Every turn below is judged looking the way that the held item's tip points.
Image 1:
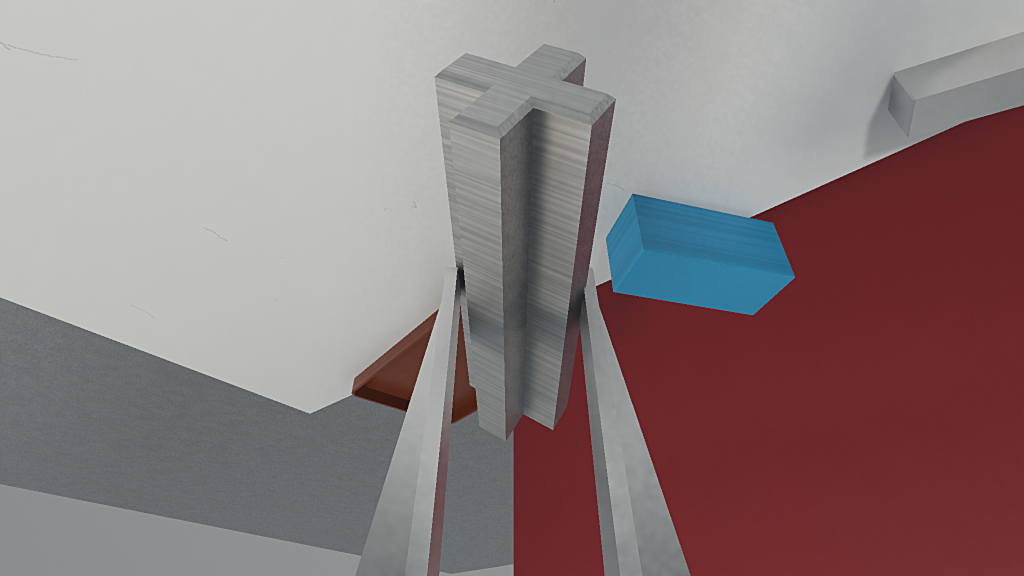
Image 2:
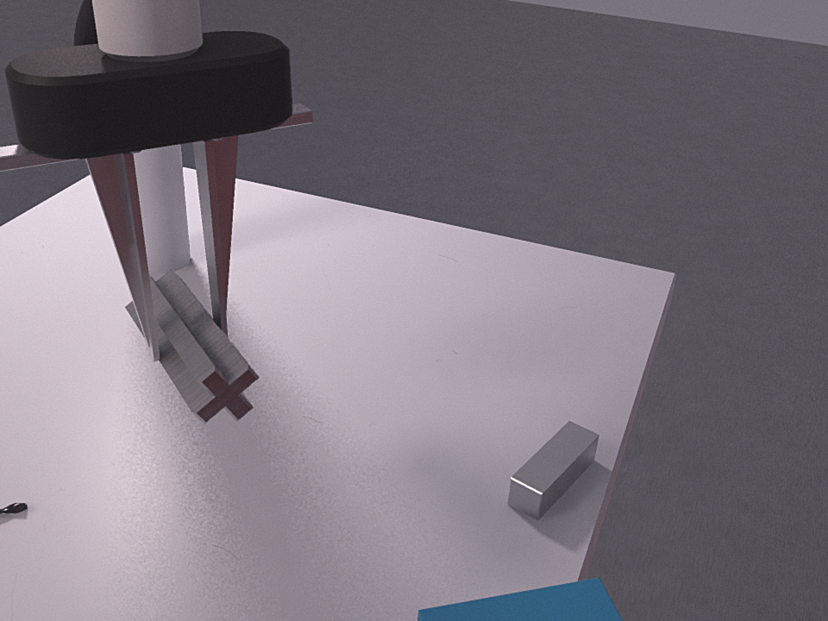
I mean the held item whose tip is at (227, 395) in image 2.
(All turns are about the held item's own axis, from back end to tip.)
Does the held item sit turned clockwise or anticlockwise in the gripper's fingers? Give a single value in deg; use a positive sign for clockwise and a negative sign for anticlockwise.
31

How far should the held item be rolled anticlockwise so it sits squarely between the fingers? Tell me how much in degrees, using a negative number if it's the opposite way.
31
